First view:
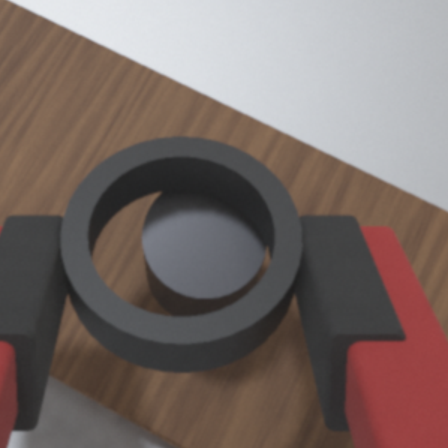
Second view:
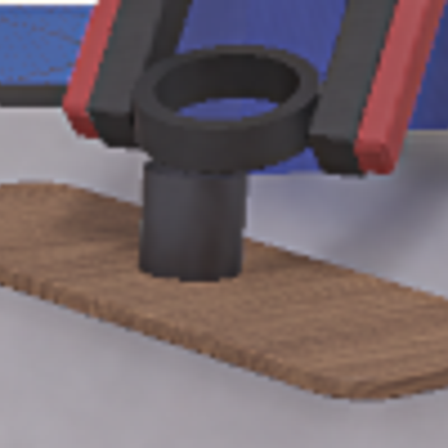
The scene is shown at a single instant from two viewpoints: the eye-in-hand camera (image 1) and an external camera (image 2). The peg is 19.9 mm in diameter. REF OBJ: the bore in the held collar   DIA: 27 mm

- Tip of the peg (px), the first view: (204, 235)
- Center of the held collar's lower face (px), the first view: (181, 264)
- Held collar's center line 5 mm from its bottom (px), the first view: (181, 246)
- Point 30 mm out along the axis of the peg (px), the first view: (209, 169)
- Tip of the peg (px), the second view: (196, 167)
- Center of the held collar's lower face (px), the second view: (228, 131)
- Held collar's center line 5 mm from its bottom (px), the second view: (227, 105)
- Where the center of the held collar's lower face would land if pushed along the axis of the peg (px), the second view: (226, 164)
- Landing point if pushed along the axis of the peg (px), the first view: (181, 274)

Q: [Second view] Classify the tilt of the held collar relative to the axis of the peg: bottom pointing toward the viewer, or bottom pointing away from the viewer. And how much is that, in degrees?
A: Away, 15°

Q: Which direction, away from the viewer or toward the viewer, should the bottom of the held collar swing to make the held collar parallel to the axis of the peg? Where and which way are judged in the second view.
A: Toward

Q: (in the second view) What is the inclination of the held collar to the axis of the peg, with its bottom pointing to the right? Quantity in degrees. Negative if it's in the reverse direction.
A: +6

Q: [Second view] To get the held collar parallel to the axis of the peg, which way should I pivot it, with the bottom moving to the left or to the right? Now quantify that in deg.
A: Left, 6°

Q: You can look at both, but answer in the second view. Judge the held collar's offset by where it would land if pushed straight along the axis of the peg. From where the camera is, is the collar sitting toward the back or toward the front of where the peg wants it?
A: back

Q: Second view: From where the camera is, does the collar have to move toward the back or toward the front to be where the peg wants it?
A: front
